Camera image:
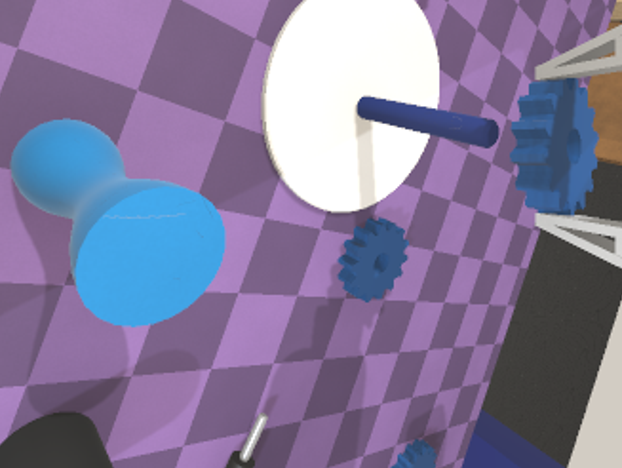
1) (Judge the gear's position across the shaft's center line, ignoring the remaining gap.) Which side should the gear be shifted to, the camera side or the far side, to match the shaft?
The far side, 2.3 mm.
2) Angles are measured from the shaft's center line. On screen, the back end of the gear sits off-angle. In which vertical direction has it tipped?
Up
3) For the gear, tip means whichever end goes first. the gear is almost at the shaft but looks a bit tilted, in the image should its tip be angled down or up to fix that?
its tip should be angled up.
